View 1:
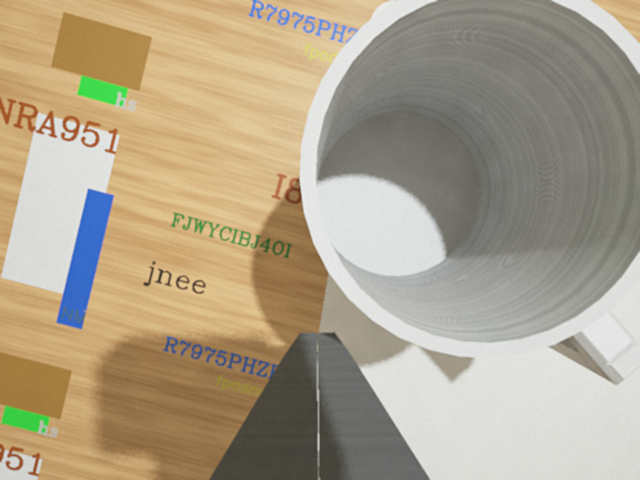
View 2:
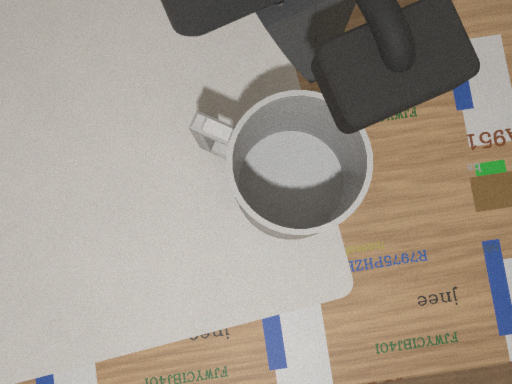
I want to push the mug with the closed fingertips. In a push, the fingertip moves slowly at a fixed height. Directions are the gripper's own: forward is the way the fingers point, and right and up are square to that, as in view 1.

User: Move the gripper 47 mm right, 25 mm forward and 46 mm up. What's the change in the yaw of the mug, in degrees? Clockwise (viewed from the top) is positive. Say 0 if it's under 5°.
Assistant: 0

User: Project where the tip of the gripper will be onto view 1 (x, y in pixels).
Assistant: (453, 190)

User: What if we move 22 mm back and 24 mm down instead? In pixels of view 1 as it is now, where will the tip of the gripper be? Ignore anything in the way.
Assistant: (318, 444)

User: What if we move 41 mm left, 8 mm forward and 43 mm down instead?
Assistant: (222, 401)
